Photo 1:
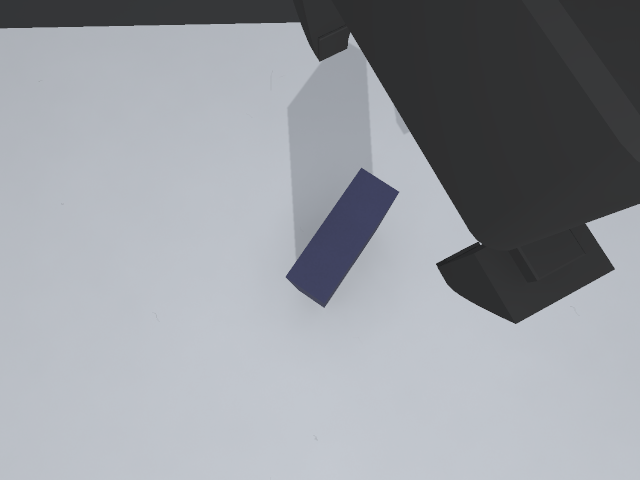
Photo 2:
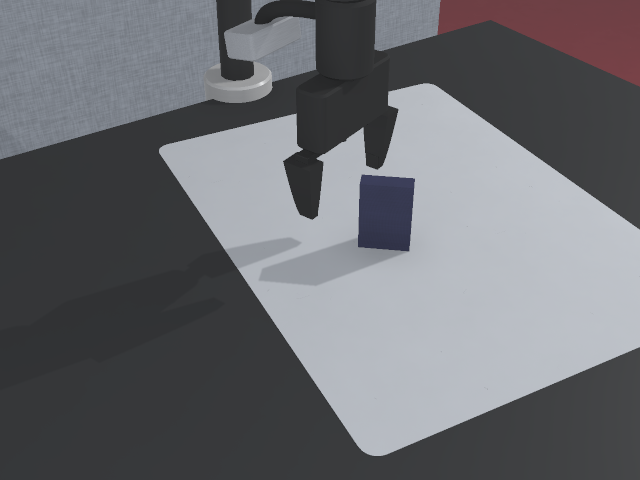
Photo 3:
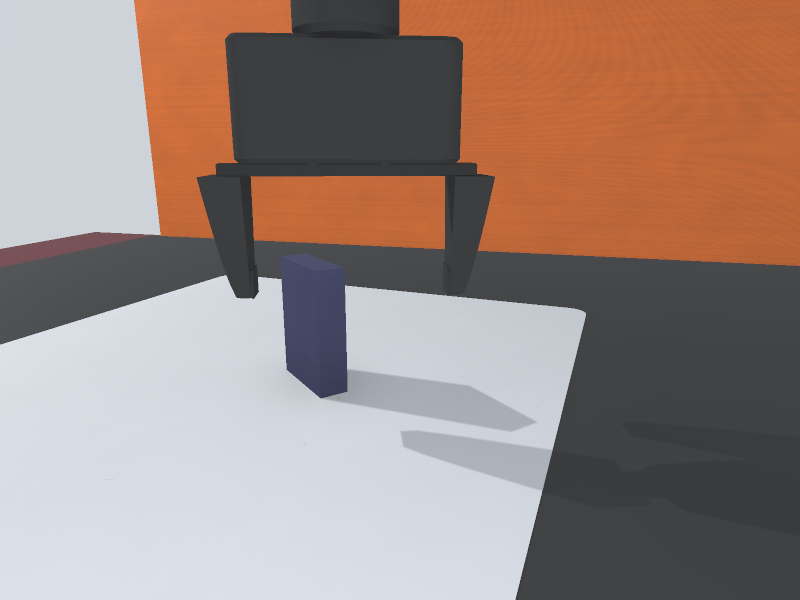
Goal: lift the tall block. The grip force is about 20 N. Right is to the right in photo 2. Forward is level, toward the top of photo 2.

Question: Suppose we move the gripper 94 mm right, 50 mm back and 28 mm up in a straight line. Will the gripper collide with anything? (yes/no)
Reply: no
